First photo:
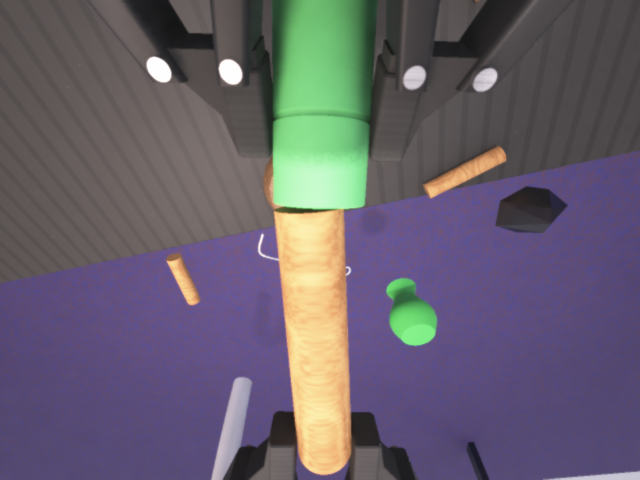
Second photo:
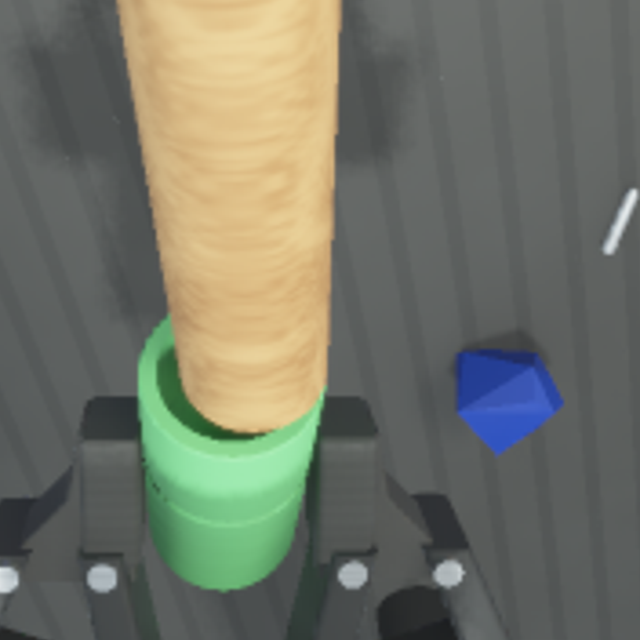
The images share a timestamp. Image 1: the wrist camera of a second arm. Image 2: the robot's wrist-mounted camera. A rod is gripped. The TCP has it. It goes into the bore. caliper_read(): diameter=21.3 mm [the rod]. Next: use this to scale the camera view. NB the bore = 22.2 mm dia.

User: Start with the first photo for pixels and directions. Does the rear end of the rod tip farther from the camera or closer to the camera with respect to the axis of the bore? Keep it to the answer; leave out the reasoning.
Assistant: farther
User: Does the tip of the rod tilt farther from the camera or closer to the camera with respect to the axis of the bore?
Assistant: closer
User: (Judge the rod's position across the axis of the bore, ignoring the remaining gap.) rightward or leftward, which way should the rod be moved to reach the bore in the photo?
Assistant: rightward
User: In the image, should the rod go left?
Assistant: No
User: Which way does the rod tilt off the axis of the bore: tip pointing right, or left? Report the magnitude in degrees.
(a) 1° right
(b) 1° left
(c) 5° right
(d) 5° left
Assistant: d
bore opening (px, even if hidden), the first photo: [319, 203]
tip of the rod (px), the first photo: [309, 207]
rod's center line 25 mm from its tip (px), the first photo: [314, 283]
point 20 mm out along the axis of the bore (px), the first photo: [317, 266]
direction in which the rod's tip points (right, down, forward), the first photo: [-0.06, -0.96, -0.26]
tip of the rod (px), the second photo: [253, 365]
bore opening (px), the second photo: [231, 371]
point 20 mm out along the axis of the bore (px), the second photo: [236, 293]
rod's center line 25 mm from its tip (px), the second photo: [246, 258]
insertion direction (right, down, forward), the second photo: [-0.04, 0.66, 0.75]
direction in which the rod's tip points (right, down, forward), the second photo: [0.05, 0.68, 0.73]
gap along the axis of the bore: 1 mm
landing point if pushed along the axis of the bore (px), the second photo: [253, 369]
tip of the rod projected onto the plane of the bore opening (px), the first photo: [309, 203]
